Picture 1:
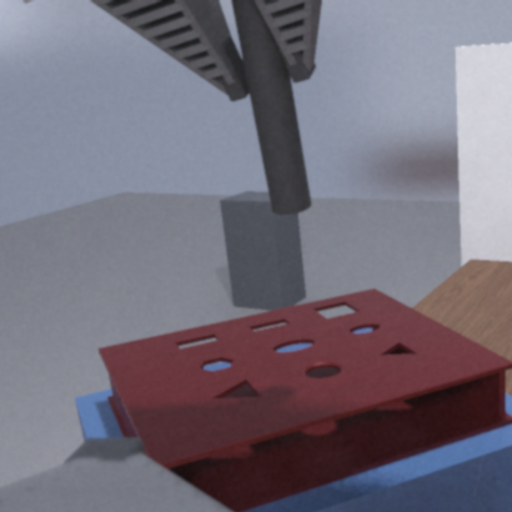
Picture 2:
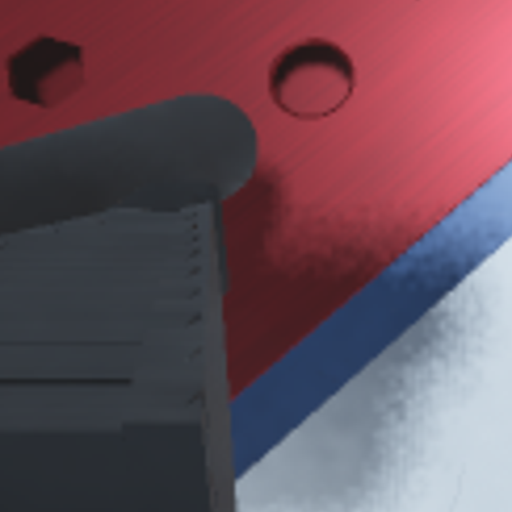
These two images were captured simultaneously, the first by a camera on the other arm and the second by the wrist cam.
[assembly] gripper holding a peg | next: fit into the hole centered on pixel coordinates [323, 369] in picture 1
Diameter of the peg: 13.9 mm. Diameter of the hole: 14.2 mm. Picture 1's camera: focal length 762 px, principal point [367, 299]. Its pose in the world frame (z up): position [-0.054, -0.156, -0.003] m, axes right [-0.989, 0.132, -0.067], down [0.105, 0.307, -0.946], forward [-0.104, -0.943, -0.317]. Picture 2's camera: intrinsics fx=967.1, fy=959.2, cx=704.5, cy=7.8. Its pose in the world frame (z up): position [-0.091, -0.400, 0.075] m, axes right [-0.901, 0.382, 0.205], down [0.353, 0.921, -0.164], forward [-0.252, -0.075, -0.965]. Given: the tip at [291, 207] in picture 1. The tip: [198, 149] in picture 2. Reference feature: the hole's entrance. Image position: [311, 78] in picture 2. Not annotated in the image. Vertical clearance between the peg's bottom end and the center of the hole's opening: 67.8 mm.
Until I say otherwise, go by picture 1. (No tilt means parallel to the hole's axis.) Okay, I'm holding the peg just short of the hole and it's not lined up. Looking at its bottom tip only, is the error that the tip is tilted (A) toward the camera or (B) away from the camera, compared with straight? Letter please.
B
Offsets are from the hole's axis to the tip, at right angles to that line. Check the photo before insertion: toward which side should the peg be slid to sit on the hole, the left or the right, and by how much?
The right, 6 mm
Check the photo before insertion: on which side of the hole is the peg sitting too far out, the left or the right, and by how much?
The left, 6 mm
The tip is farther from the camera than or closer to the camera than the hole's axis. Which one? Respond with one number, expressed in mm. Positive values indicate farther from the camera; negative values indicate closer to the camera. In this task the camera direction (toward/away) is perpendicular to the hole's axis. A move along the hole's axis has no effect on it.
-14
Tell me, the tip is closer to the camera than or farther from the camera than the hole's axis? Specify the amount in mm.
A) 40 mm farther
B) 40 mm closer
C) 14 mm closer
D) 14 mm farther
C
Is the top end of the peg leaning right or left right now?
Left
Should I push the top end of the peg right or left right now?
Right
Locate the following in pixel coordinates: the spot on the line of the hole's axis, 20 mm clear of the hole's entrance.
[318, 321]
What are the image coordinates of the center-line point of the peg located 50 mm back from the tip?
[265, 58]
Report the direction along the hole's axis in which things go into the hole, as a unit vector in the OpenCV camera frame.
[0.07, 0.95, 0.32]
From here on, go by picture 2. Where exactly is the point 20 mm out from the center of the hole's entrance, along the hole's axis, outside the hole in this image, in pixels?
[289, 67]
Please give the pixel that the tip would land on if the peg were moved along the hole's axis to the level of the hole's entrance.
[305, 157]
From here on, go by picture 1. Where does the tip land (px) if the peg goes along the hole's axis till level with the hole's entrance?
[309, 386]
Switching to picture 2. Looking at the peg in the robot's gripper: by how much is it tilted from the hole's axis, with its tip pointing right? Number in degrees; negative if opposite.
0.6
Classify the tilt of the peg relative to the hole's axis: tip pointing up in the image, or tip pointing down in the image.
up
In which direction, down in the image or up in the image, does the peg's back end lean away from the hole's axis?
down
